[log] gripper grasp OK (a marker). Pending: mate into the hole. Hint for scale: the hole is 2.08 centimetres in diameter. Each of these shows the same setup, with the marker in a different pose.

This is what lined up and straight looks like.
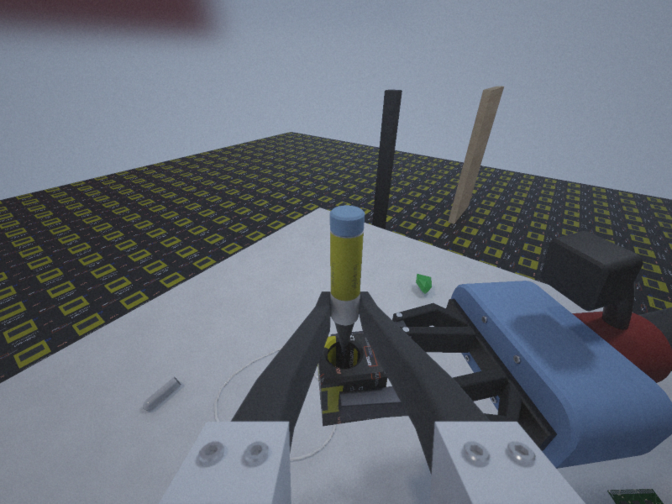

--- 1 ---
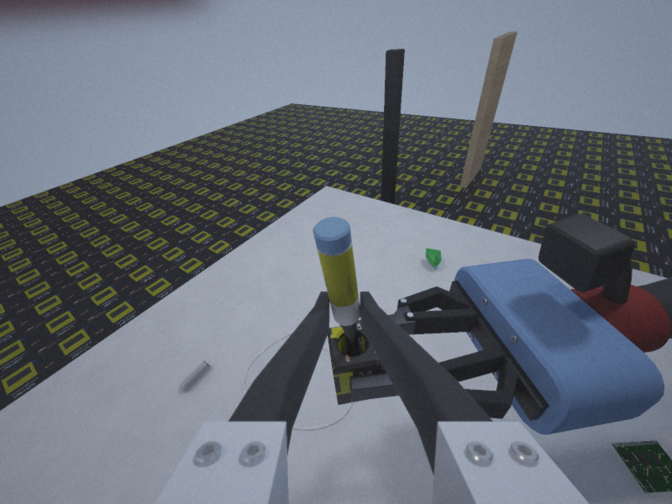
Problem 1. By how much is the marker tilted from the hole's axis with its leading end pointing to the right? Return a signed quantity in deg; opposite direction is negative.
2.9
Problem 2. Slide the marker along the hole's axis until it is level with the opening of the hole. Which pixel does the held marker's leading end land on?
(352, 349)
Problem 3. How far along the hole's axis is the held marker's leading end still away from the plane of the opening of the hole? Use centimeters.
0.9 cm

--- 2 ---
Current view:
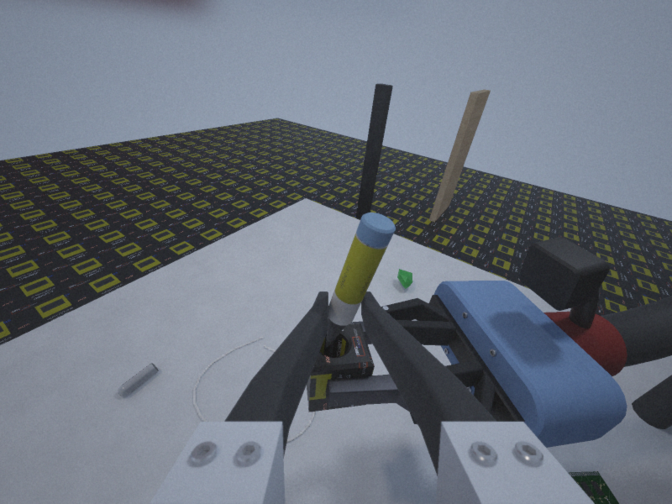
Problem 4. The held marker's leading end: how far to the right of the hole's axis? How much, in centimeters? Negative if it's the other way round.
-0.4
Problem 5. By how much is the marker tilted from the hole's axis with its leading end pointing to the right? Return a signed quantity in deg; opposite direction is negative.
-10.7
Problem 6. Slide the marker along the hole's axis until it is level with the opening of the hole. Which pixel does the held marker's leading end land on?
(326, 346)
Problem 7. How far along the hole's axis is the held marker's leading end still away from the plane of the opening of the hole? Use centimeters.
0.1 cm

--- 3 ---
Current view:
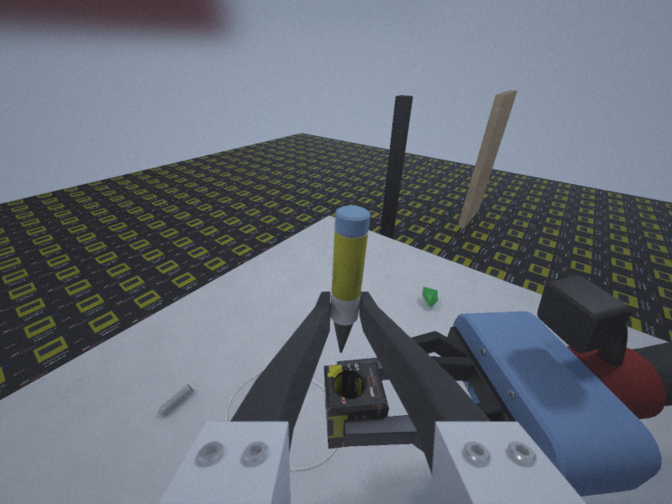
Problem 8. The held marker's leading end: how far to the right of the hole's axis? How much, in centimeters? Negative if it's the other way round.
-0.6
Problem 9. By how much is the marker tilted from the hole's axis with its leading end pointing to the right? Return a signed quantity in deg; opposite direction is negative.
-2.7
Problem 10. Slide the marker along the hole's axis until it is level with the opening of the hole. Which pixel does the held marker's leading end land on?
(340, 380)
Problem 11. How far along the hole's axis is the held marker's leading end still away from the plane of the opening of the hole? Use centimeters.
2.9 cm

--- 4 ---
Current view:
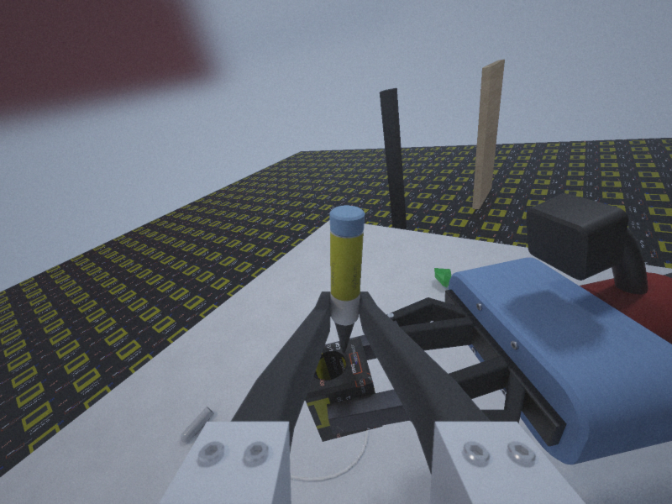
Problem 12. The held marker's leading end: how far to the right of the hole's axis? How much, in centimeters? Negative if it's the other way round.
1.1
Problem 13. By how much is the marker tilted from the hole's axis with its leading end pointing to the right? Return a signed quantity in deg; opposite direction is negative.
-10.8
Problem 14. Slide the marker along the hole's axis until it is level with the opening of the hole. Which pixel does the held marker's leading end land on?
(343, 352)
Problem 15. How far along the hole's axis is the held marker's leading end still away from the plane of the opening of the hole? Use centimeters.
0.0 cm
